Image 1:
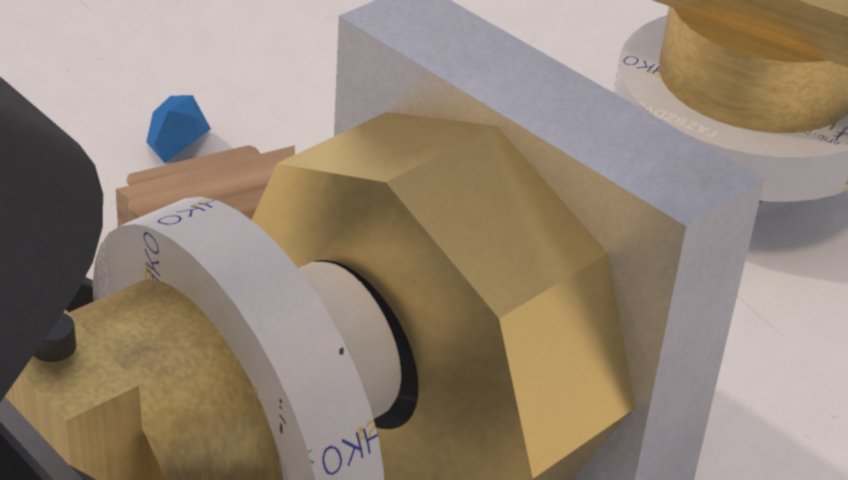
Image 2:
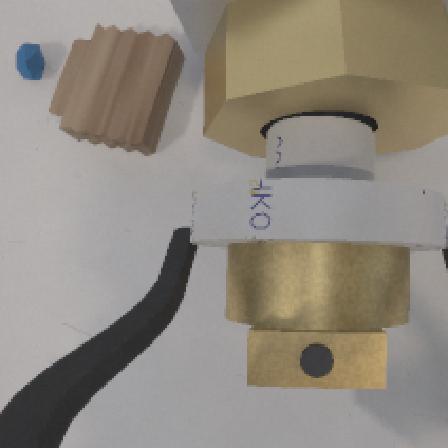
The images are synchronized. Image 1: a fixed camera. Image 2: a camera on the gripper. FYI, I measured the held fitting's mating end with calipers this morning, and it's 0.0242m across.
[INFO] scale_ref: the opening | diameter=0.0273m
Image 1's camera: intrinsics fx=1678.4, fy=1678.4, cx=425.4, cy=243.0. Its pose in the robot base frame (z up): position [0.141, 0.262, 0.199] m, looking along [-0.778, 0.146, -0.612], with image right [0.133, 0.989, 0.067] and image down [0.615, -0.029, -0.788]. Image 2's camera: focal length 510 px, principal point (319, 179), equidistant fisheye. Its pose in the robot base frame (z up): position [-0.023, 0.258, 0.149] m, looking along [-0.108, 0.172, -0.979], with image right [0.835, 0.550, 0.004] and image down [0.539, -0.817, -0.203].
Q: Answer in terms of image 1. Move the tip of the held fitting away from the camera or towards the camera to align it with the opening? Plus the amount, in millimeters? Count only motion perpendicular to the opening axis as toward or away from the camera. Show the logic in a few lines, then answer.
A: Image 1: leading end at (350, 336), opening at (353, 345)
Image 2: leading end at (321, 131), opening at (319, 130)
Let g be the gap along the axis, d the offset away from image 1's camera, and s the offset downward in image 1
s ≈ -1.4 mm
In image 1 it looks -0.3 mm out along the axis: 0.85 g + 0.52 d = -0.3
In image 2 it looks 0.4 mm across the axis (right is positive): -0.65 d + 0.76 s = 0.4
Solving: g = 1.0 mm, d = -2.3 mm
Answer: away, 2.3 mm
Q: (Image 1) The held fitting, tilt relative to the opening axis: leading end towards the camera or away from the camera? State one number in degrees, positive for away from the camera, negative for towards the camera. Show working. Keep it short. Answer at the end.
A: Leading end at (350, 336)
30 mm back along its center line: (175, 424)
If it were straight, that would be at (184, 430)
The difference has a component of 6.1 px away from the camera
At about 3.21 px/mm, that's 6.1 / 3.21 = 1.9 mm
Its tail end leans asin(1.9 / 30) = 4° that way, so its leading end points towards the camera
Answer: -4
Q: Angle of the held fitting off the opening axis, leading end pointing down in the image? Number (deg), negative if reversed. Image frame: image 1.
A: +3
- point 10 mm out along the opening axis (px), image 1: (301, 375)
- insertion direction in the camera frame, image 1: [0.72, -0.39, 0.58]
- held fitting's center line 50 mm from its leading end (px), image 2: (316, 357)
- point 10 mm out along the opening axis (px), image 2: (321, 172)
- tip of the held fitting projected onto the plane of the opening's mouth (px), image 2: (320, 126)
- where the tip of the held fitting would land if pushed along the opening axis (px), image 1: (356, 333)
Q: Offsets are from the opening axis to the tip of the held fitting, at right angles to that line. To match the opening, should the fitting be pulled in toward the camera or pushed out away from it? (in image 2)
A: Pushed out
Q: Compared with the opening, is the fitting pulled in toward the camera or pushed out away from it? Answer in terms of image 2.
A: Pulled in
